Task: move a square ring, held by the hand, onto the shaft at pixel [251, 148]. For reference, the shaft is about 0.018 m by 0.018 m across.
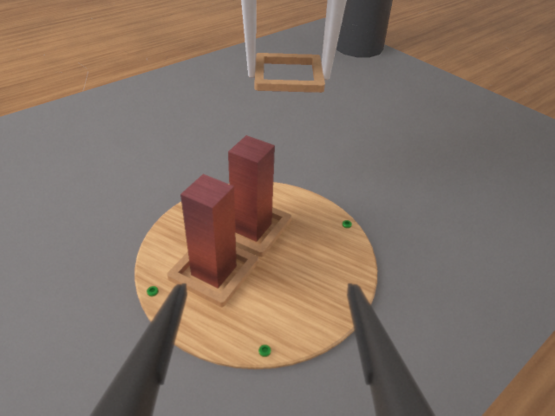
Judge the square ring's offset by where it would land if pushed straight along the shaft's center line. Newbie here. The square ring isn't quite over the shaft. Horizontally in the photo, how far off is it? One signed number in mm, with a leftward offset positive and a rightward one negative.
-18.7 mm
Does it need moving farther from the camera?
No.
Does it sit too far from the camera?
Yes.
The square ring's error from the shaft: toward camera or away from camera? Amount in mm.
Away from camera, 35.8 mm.
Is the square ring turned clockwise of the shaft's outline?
No.
